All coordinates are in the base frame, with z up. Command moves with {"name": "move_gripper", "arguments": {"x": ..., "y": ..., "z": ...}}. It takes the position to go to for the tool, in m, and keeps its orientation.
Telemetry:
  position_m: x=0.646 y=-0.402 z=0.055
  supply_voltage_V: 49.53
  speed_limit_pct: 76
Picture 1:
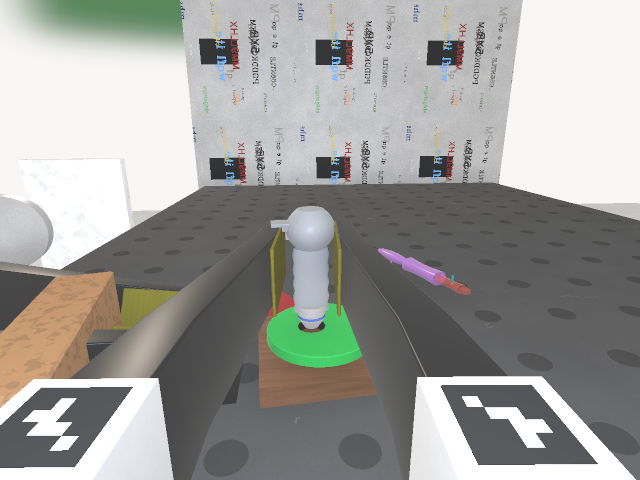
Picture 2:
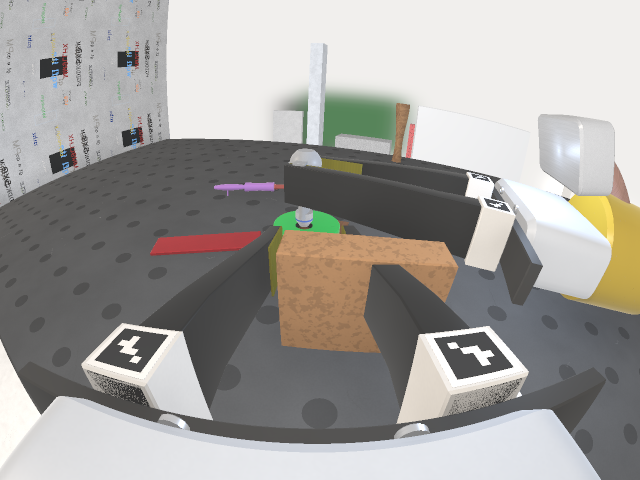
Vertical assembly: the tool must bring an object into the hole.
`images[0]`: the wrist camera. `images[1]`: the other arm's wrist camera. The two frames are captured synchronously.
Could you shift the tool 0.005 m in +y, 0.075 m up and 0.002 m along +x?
{"name": "move_gripper", "arguments": {"x": 0.648, "y": -0.397, "z": 0.130}}
